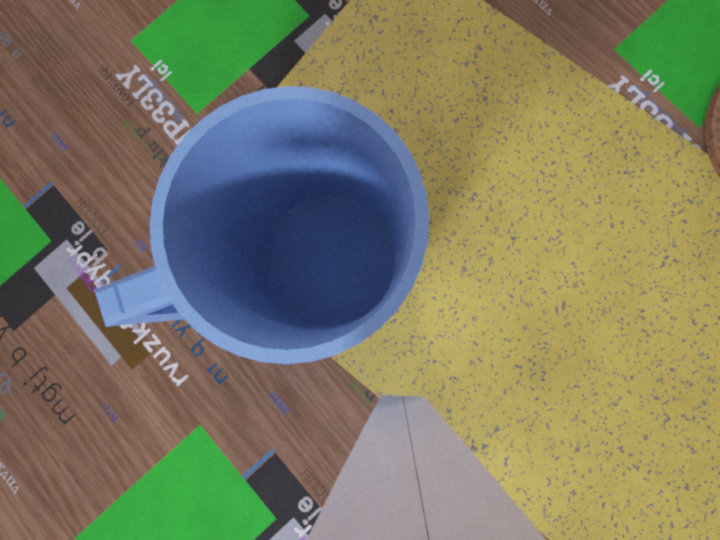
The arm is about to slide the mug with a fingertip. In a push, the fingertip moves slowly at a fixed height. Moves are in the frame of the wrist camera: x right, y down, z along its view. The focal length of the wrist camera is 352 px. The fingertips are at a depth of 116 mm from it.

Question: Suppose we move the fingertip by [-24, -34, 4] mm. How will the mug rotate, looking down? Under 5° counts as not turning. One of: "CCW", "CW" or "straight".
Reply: straight

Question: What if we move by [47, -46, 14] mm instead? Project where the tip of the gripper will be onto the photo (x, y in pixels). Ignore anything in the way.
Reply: [525, 266]

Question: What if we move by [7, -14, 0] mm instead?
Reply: [423, 363]
